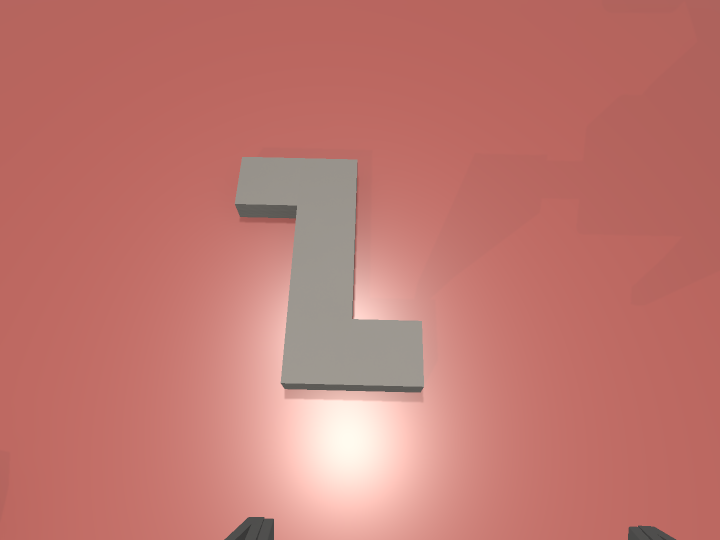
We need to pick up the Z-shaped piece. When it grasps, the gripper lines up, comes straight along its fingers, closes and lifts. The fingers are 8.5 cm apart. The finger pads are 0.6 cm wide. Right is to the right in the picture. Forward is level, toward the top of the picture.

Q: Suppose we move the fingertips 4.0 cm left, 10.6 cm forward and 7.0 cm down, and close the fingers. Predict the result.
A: It's held firmly, and lifts cleanly.

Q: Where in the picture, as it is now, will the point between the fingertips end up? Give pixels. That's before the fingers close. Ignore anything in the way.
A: (320, 264)

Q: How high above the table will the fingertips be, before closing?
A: 0.7 cm
